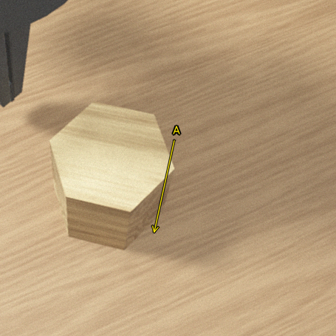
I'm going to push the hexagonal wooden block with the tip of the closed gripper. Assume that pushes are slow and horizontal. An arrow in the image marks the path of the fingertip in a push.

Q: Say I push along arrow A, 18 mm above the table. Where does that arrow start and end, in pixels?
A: From [174, 140] to [154, 232]

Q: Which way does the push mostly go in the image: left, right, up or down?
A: down

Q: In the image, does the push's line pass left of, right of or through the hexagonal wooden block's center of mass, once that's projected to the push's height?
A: Right of it

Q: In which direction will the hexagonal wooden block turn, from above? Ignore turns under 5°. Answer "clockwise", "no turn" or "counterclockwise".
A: clockwise
